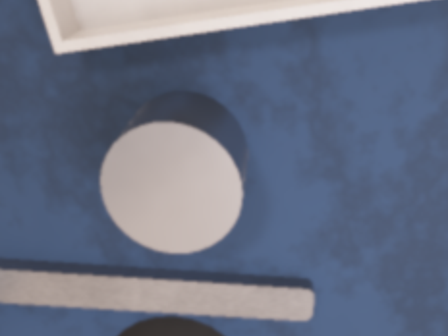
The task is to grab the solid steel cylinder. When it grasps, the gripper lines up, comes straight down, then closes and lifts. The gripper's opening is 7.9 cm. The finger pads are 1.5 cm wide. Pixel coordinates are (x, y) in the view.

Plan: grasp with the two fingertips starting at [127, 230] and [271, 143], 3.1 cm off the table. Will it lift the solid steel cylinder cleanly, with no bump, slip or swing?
Yes.
